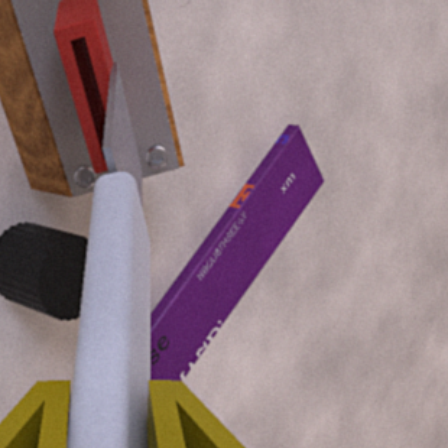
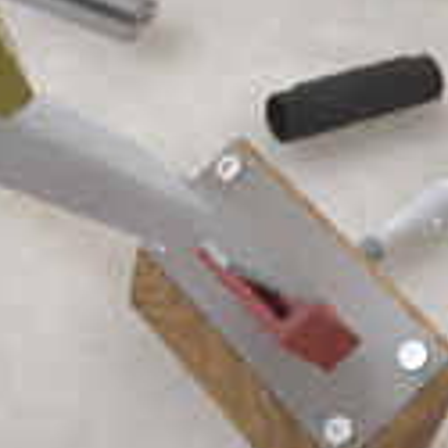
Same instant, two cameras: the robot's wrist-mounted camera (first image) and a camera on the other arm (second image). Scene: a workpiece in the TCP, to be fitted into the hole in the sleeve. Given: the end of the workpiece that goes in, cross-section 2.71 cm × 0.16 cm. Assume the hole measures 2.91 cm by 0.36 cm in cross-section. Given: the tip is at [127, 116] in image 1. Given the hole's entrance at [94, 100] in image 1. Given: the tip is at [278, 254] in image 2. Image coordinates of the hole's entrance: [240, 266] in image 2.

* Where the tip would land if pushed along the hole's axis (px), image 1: [127, 113]
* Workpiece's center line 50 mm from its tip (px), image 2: [167, 203]

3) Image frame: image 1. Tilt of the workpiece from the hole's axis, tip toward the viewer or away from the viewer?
Toward

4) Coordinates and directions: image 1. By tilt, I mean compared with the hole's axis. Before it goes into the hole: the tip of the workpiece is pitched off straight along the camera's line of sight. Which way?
Toward the lens
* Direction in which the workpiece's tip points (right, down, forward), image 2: [0.58, 0.14, 0.80]

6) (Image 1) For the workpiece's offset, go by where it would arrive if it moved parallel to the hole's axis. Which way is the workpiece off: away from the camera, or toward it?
away

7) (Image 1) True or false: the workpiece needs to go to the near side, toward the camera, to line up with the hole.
True
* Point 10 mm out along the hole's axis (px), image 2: [221, 253]

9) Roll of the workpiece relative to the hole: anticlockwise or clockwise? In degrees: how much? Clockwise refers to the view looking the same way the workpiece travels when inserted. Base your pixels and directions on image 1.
Clockwise, 1.6 degrees

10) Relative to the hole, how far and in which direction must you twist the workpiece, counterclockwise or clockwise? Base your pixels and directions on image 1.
Twist it 1.6° counterclockwise.
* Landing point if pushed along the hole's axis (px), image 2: [282, 257]
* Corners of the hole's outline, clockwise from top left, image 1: [70, 40], [84, 36], [117, 155], [103, 159]
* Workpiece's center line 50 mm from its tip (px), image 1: [122, 215]

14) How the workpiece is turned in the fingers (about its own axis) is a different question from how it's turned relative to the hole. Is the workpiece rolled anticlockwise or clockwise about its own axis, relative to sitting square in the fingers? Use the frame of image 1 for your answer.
Anticlockwise
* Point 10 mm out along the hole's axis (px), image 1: [94, 113]

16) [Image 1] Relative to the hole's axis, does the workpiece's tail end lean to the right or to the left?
Left
